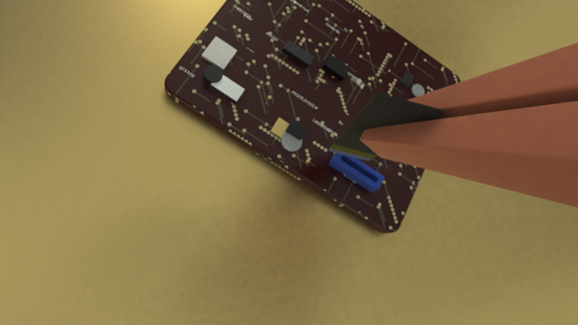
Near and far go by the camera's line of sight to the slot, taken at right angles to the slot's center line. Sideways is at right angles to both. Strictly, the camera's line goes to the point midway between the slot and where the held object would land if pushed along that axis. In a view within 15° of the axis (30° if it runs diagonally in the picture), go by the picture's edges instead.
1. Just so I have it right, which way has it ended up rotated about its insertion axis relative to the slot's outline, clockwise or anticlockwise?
Anticlockwise

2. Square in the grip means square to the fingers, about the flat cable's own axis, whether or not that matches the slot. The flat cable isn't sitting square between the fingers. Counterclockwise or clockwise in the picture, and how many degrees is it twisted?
Counterclockwise, 16.1°

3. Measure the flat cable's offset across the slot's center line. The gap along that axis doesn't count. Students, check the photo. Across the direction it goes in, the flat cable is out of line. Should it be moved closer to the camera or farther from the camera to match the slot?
Farther

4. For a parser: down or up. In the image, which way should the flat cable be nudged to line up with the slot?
down

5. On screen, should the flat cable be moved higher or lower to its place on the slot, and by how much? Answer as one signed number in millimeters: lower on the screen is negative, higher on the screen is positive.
-5.8 mm

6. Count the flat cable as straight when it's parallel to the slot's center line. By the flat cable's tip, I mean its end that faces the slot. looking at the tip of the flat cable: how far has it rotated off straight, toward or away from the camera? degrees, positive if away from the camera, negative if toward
+13.7°

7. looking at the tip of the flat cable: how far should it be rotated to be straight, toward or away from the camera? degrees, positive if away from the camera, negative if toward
-13.7°

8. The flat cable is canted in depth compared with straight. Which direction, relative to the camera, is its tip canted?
Away from the camera
